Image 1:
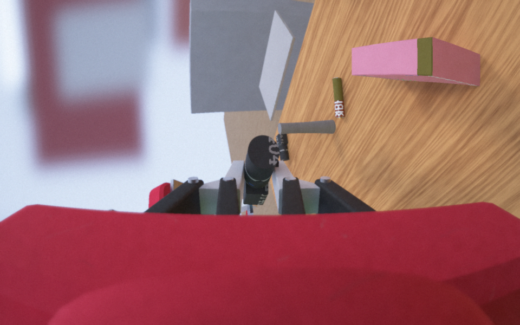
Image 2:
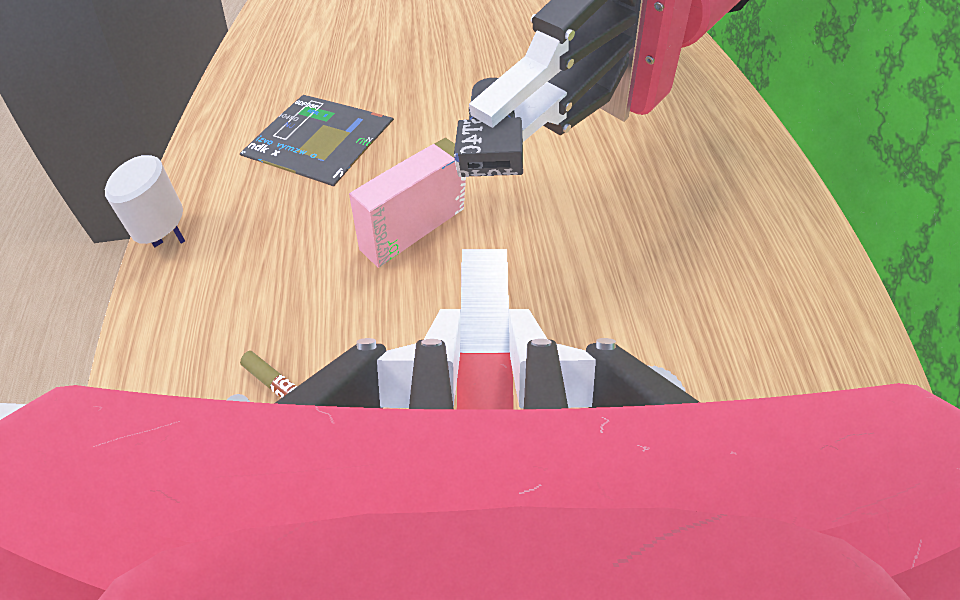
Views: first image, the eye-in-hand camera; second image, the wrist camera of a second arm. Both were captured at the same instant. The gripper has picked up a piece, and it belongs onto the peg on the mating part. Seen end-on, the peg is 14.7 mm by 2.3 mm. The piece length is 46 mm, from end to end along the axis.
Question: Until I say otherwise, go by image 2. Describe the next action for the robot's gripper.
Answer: Swing the piece's tail end 3 degrees left and 3 degrees towards the camera, pivoting on its leading end. Turn it 6 degrees counterclockwise, as seen from its tail end. Shift the piece 1.9 mm left. Then push it straight on.
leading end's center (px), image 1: [253, 186]
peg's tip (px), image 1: [250, 203]
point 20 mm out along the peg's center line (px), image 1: [251, 194]
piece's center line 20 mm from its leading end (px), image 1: [257, 173]
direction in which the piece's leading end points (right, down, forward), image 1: [-0.13, 0.44, 0.89]
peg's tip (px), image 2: [484, 251]
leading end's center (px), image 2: [488, 164]
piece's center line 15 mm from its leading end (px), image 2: [490, 138]
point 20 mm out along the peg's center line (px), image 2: [484, 203]
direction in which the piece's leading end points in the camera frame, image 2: [-0.05, 0.87, -0.50]
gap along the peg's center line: 38.3 mm
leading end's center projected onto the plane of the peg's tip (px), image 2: [490, 251]
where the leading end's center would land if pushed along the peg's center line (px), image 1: [250, 206]
